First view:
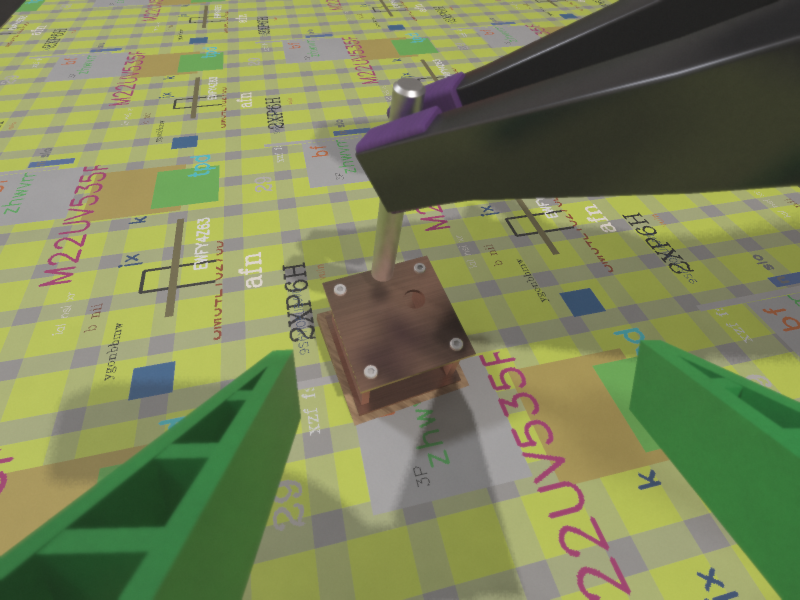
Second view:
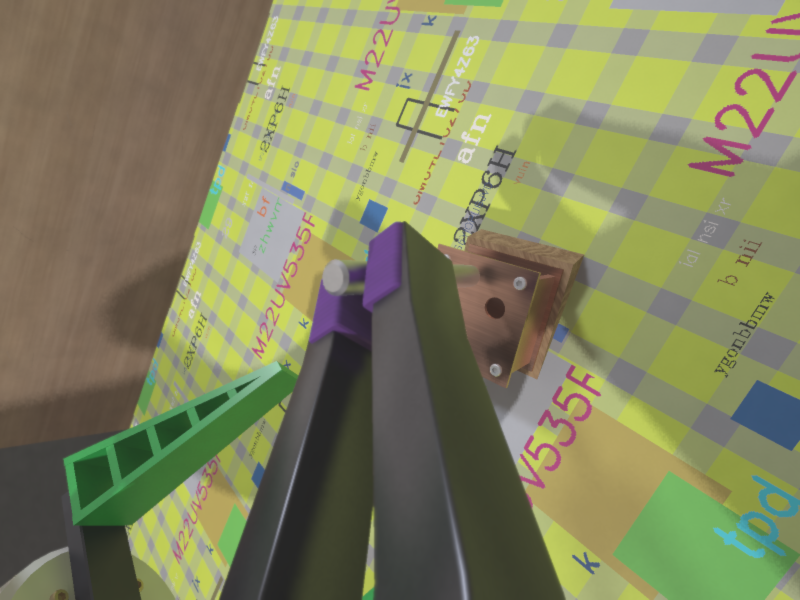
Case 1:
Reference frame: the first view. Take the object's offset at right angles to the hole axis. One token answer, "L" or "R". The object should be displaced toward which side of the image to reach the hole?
R
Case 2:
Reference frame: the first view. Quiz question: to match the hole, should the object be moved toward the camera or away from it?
Toward it
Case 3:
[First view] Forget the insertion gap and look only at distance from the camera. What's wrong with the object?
Too far from the camera.
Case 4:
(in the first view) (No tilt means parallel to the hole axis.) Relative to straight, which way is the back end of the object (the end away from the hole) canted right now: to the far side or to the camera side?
Far side
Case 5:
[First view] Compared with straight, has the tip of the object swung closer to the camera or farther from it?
closer
